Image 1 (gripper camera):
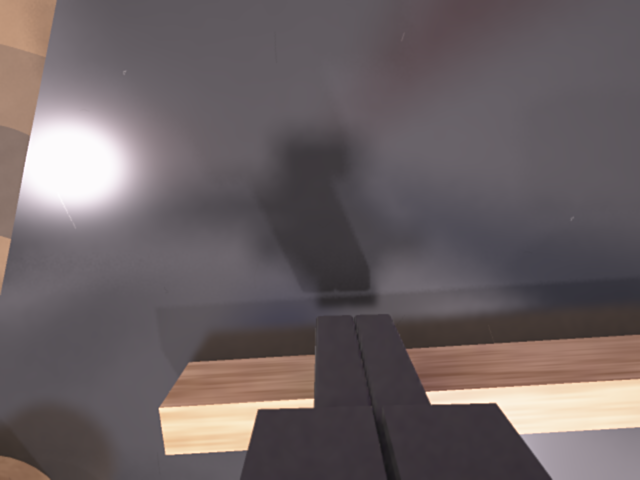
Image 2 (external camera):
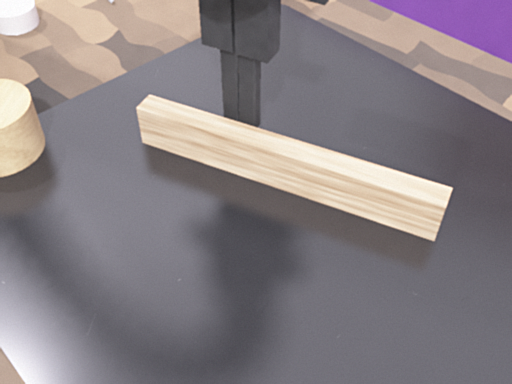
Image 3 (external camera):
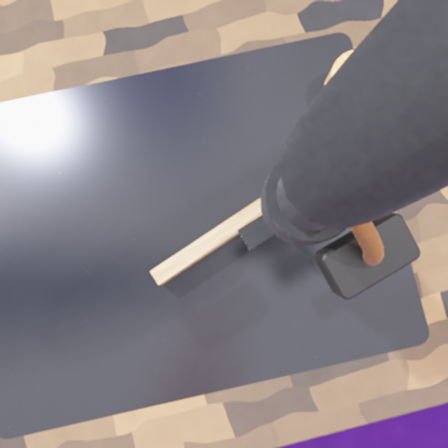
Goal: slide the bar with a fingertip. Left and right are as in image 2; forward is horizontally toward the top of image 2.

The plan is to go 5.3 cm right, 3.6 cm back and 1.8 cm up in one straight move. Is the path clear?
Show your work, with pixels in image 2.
Path of the gripper's tip: [242, 123] to [320, 137]
Height above the table: 1.6 cm to 3.4 cm
Nothing is in the way.
Answer: Yes
